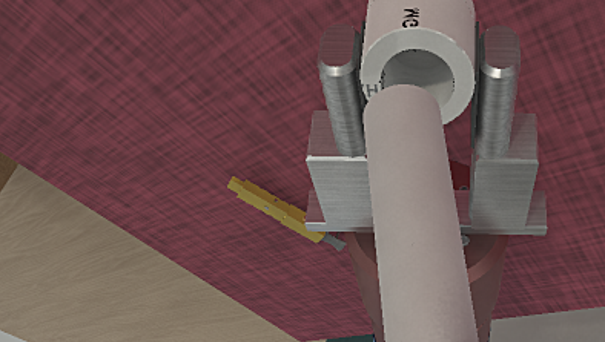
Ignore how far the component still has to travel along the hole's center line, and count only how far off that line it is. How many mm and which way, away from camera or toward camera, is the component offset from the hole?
5 mm toward the camera.

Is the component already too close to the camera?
Yes

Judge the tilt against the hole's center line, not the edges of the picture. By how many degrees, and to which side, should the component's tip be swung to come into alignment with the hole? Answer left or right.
9 degrees, right

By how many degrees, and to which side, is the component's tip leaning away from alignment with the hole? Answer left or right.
9 degrees, left

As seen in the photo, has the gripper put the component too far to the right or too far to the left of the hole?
It has put it too far to the left.
